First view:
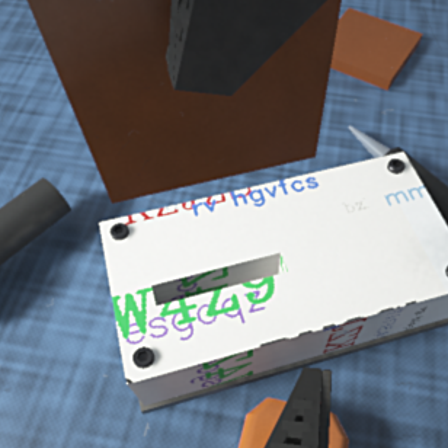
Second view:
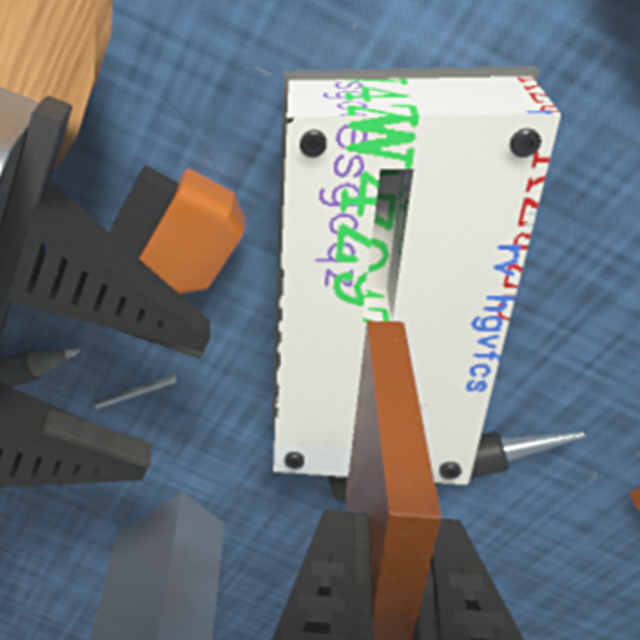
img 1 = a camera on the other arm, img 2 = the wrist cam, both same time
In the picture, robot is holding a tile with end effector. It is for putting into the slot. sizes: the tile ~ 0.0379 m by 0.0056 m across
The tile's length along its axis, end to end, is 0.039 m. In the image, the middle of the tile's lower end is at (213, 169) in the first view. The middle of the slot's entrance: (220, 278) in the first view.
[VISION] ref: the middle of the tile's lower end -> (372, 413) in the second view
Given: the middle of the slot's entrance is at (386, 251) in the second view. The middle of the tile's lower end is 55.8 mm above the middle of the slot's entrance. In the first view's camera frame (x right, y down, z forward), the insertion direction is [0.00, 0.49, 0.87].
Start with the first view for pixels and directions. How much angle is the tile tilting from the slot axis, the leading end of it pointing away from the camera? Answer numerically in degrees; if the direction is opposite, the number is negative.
0.0
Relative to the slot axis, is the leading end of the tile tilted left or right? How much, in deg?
0.0°
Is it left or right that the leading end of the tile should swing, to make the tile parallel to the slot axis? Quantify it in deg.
0.0°
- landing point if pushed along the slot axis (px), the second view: (354, 251)
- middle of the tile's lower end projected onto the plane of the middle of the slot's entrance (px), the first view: (226, 299)
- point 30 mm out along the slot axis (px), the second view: (399, 326)
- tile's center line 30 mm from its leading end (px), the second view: (388, 559)
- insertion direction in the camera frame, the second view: [0.16, -0.58, 0.80]
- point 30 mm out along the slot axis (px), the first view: (213, 219)
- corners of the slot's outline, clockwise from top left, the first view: (151, 285), (281, 252), (288, 271), (155, 306)
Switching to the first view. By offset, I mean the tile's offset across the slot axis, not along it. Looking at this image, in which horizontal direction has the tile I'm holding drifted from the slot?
To the right.
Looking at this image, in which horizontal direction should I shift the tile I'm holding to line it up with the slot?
To the left.
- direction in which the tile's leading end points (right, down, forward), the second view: [0.16, -0.58, 0.80]
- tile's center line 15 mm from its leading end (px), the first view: (206, 105)
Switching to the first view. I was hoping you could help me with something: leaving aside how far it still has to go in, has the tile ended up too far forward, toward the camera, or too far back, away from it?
forward
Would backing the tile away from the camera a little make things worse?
No
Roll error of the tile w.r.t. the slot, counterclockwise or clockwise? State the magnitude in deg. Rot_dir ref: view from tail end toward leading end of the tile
0.0°
